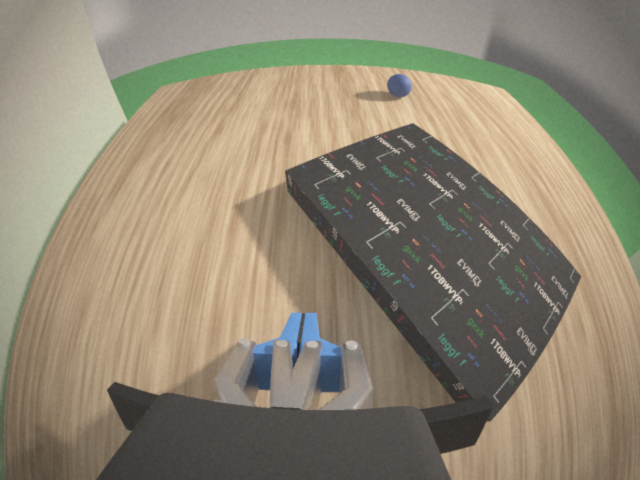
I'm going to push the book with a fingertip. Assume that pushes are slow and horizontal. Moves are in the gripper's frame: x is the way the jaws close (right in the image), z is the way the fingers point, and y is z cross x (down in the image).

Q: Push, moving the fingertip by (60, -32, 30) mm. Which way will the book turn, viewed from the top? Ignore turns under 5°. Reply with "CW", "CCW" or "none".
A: none

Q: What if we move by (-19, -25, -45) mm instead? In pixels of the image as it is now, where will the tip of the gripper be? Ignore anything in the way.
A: (238, 324)

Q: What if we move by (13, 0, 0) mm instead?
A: (329, 329)
